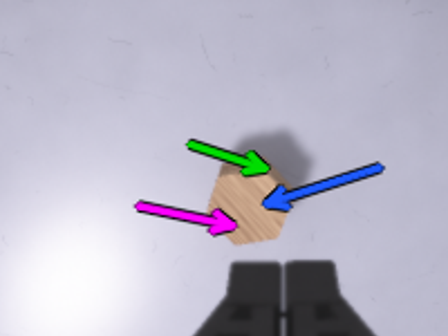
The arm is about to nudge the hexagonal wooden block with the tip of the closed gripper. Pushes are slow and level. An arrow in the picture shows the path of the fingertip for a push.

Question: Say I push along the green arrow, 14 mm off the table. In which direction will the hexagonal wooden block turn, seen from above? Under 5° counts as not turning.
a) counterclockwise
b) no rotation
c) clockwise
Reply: c
